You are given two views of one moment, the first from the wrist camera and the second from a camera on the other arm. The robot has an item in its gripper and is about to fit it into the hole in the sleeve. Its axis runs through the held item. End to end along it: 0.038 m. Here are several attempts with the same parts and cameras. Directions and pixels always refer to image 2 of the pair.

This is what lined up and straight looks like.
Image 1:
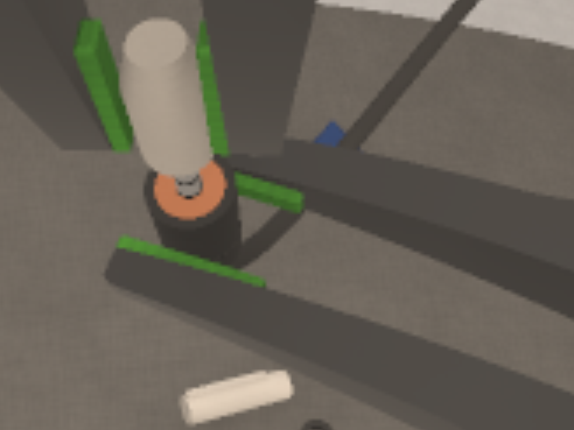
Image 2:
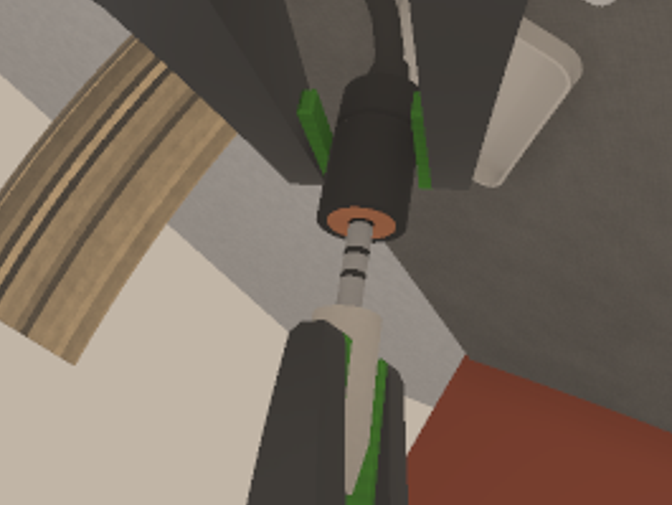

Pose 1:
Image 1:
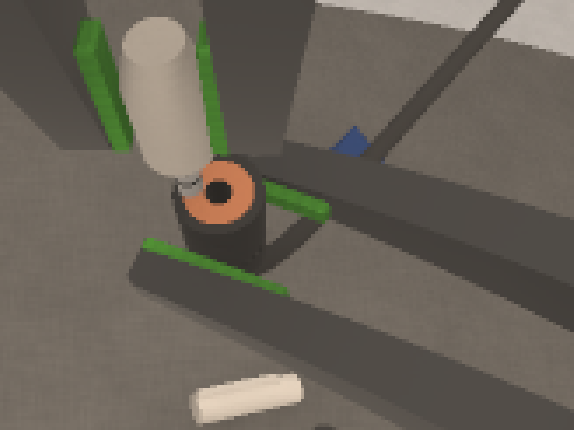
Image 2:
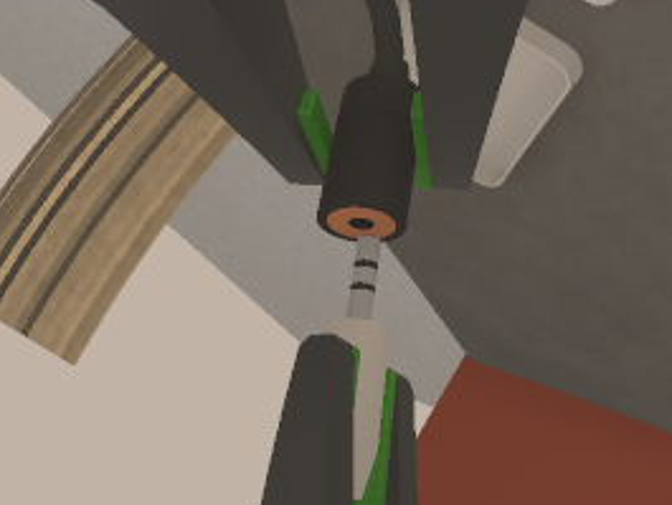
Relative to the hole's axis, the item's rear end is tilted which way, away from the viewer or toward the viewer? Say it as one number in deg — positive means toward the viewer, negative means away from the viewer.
-0.9

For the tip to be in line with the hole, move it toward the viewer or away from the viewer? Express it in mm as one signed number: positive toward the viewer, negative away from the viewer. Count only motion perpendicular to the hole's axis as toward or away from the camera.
3.4

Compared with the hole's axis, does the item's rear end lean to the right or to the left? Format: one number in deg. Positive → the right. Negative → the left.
-0.2
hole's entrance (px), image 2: (361, 223)
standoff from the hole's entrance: 0.5 mm
